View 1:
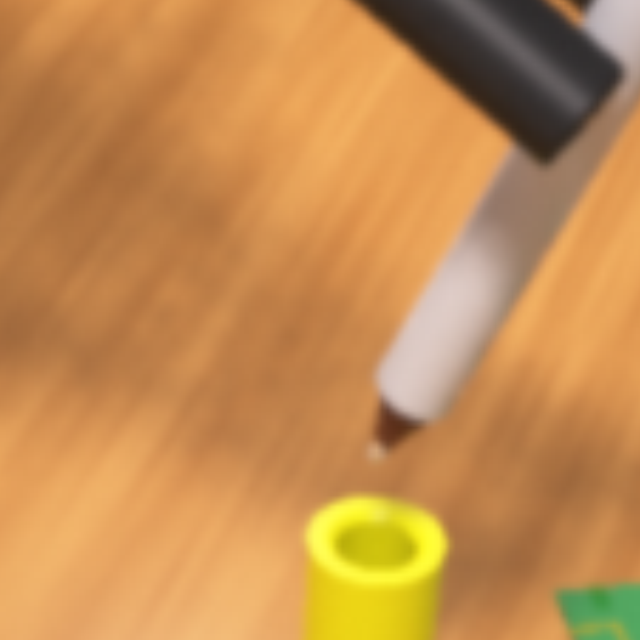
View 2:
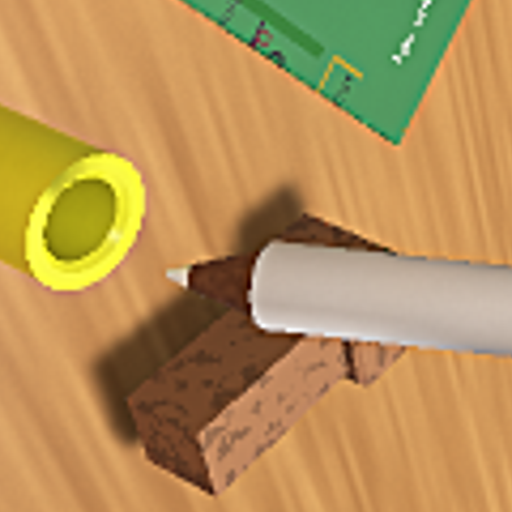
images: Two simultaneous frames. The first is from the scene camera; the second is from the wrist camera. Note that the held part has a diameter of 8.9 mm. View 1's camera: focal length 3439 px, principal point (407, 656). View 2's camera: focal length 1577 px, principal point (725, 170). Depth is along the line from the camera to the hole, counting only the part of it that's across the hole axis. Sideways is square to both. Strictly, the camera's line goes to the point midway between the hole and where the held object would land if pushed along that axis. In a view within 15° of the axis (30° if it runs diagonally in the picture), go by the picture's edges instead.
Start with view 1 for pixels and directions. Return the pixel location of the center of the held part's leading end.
(374, 457)
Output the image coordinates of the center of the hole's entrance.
(376, 540)
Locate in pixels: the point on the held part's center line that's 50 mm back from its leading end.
(575, 124)
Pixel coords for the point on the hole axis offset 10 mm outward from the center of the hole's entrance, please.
(383, 469)
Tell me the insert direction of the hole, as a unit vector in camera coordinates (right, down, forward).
[-0.07, 0.76, 0.65]
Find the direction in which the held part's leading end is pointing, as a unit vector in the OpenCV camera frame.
[-0.40, 0.62, 0.68]
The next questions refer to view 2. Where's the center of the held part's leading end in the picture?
(168, 274)
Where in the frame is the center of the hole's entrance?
(87, 222)
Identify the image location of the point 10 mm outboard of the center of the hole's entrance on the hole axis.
(157, 255)
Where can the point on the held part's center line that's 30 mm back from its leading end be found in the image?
(451, 304)
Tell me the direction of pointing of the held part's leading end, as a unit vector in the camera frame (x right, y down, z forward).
[-0.99, -0.09, 0.14]
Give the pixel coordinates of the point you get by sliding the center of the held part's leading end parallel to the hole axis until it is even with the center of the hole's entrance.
(84, 233)
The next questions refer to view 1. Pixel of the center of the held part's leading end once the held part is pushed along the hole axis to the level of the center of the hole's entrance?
(367, 543)
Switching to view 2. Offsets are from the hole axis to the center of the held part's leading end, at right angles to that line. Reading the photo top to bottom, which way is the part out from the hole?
Toward the bottom
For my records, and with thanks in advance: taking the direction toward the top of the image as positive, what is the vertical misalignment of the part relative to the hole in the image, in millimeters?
-1.2 mm
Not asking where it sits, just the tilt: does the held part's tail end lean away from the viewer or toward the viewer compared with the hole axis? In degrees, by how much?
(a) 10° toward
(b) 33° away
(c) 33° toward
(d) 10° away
d
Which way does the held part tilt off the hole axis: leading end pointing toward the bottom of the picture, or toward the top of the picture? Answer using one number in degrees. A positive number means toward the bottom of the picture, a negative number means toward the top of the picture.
18
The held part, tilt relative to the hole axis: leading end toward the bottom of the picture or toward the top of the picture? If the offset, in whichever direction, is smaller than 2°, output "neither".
down
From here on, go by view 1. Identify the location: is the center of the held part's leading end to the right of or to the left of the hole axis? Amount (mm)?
left, 1.0 mm
